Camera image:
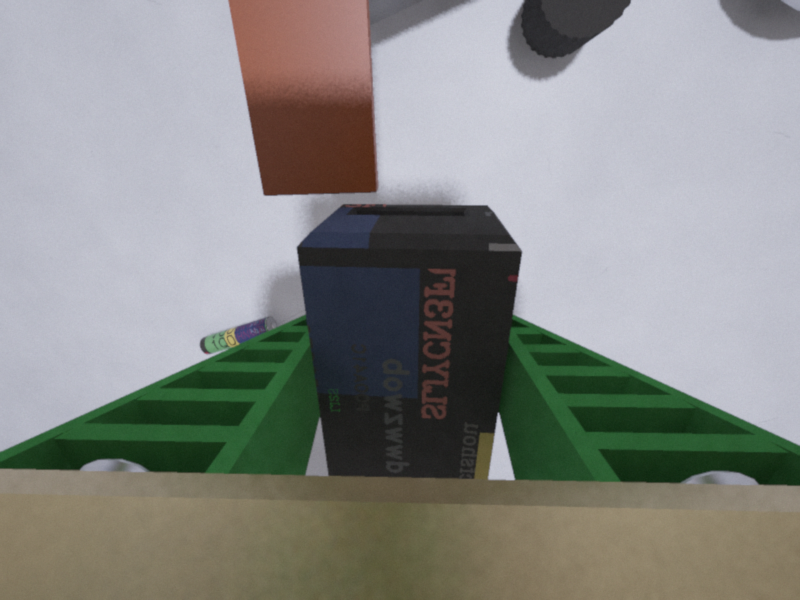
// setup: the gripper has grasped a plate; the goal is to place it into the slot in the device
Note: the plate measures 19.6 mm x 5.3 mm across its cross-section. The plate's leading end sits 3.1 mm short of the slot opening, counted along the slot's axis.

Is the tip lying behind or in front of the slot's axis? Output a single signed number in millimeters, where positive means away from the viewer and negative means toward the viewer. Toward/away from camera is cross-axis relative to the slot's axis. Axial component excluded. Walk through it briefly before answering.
Tip at x=323, y=192, slot at x=408, y=211
Gap along the axis ≈ 3.1 mm
Pushed straight in, it lands at x=324, y=210
Its miss has a component of 3.4 px away from the viewer
Scale that way ≈ 1.18 px/mm
Offset = 3.4 / 1.18 = 2.9 mm
Final answer: +2.9

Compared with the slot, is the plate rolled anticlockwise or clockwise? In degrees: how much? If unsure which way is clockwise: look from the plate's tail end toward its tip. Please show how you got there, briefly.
Across its tip, its midline runs from x=268, y=194 to x=377, y=190
Matched to the slot, that would run from x=270, y=193 to x=377, y=191
So it's rolled about 5° anticlockwise
Final answer: anticlockwise, 5°

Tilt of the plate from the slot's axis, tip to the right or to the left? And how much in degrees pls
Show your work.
Tip at x=323, y=192
20 mm back along its center line: x=307, y=60
If it were straight, that would be at x=309, y=59
The difference has a component of 2.6 px to the left
At about 6.55 px/mm, that's 2.6 / 6.55 = 0.4 mm
Its tail end leans asin(0.4 / 20) = 1° that way, so its tip points to the right
Final answer: right, 1°

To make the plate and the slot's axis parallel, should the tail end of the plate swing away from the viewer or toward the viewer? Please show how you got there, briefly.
Tip at x=323, y=192
20 mm back along its center line: x=307, y=60
If it were straight, that would be at x=309, y=59
The difference has a component of 1.1 px away from the viewer
At about 1.43 px/mm, that's 1.1 / 1.43 = 0.8 mm
Its tail end leans asin(0.8 / 20) = 2° that way, so its tip points toward the viewer
Final answer: toward
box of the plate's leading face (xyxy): [263, 188, 378, 196]
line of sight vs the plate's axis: 83°
